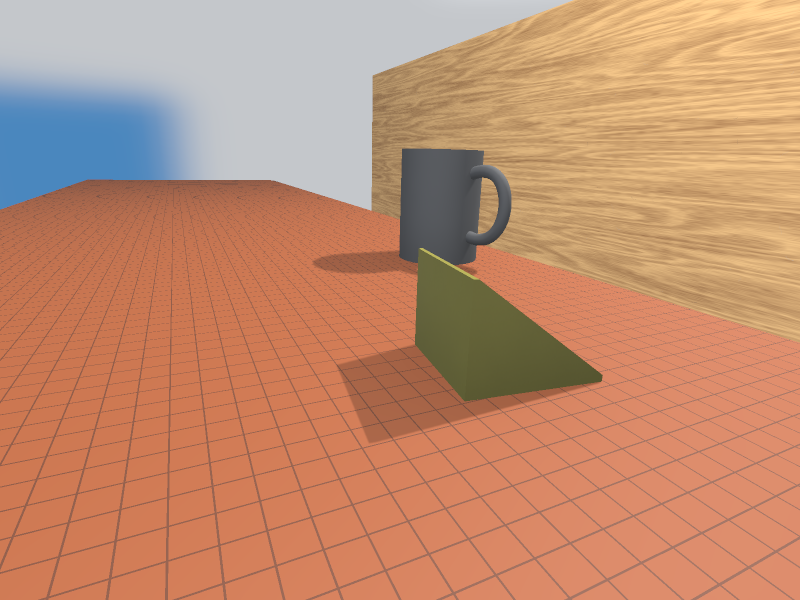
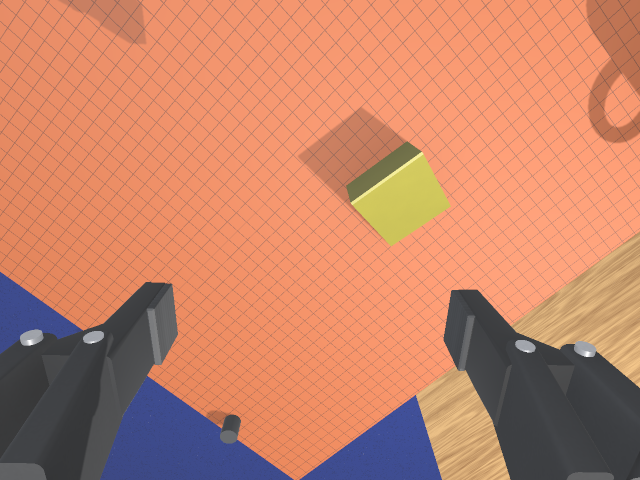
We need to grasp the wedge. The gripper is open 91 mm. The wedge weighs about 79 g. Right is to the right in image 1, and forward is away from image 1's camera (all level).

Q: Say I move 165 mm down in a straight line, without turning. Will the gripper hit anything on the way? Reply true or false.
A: true
